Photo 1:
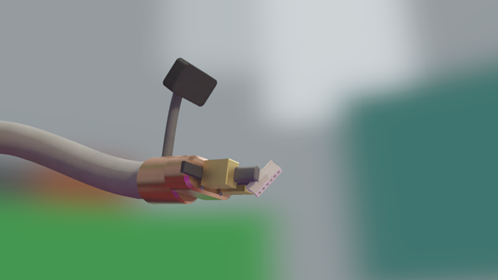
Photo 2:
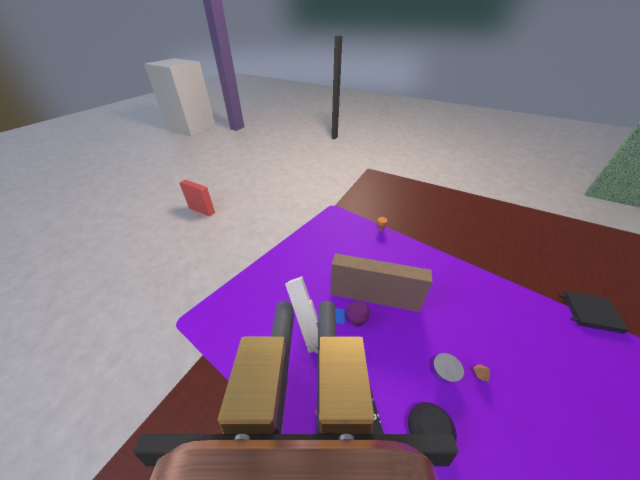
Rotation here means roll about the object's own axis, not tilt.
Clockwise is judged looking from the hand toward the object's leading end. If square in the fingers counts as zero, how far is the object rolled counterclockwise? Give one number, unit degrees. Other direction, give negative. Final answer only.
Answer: 19
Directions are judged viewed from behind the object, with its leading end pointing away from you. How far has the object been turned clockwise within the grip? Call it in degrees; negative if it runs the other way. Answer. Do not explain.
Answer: -19
